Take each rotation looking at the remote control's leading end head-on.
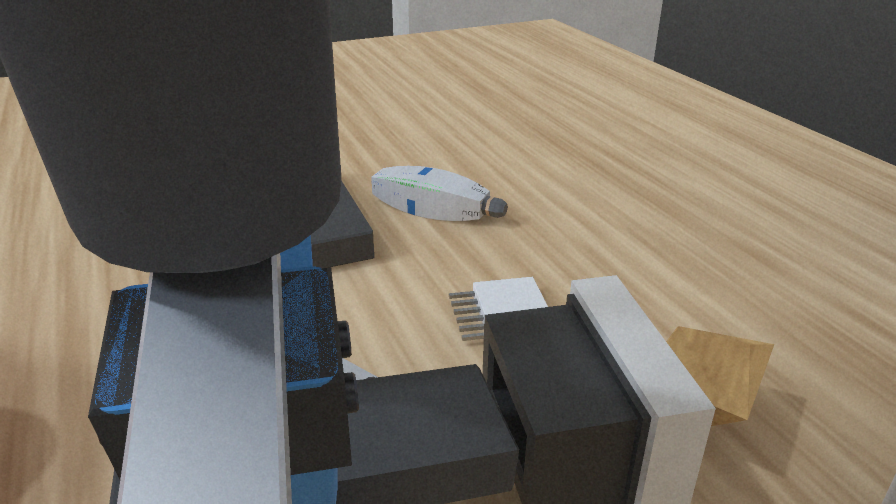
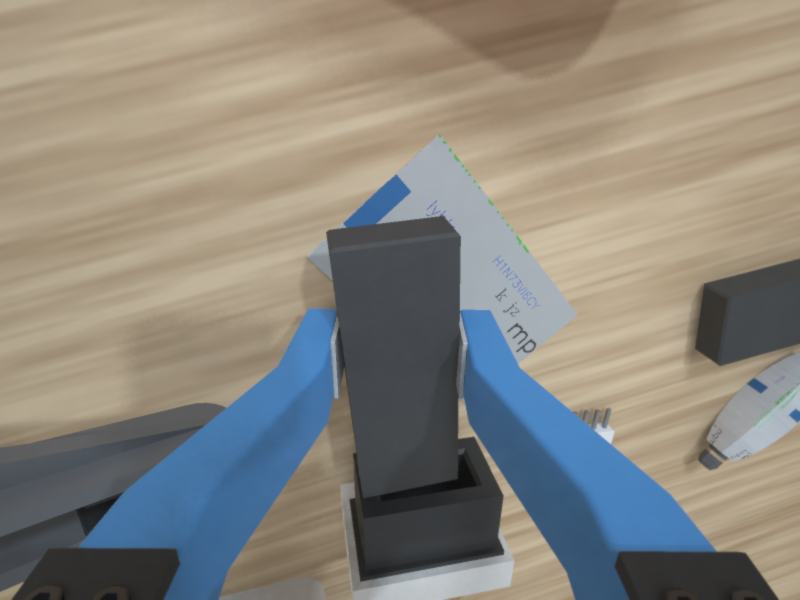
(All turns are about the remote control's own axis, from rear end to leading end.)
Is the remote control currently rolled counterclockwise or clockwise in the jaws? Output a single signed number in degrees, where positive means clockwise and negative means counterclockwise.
+12
